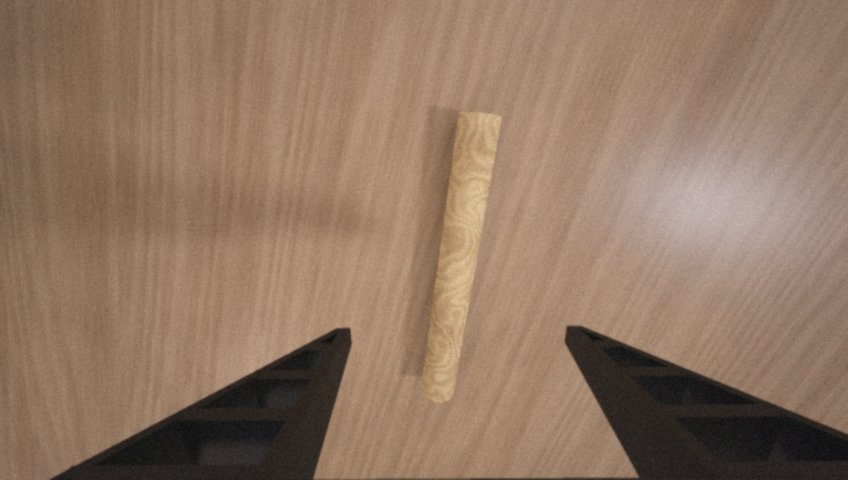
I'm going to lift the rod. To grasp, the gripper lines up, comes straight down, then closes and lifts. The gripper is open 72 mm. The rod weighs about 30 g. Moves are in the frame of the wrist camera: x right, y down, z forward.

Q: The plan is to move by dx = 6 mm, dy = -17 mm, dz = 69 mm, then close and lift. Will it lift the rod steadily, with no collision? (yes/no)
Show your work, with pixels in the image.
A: Open fingertips: [391, 268] and [521, 266]
Their height above the table: 5 mm
Way in: clear.
The fingers overlap it by 15 mm from their tips.
Width at the pads: 20 mm
Once gripped, the pads press on it about 5° from head-on.
Weight: about 30 g
Center of mass: [455, 271], 0 mm horizontally from the middle of where it's gripped
The pads can hold that.
Answer: yes

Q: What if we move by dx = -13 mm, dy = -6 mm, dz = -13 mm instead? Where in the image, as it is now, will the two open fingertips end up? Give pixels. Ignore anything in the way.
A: [298, 330] and [541, 327]

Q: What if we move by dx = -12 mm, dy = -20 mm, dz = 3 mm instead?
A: [318, 275] and [526, 273]

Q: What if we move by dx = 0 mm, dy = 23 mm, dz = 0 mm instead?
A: [351, 403] and [565, 402]

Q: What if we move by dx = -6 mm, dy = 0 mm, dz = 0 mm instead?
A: [332, 336] and [546, 333]

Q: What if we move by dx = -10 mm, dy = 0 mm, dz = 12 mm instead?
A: [331, 325] and [522, 324]

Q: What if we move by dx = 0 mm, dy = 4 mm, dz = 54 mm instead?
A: [375, 312] and [517, 310]

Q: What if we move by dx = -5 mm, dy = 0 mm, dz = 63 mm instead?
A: [369, 300] and [503, 298]

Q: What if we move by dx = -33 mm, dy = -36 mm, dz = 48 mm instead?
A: [307, 233] and [454, 231]
